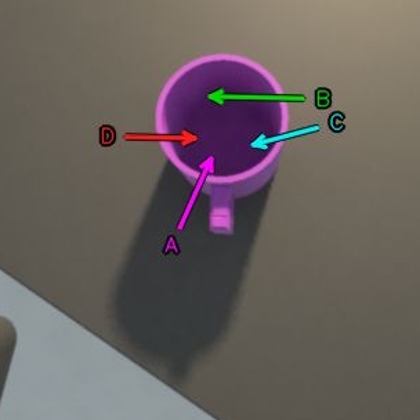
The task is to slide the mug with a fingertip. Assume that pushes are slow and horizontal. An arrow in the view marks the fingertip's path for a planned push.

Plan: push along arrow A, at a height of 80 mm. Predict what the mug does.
It slides along with almost no turn.
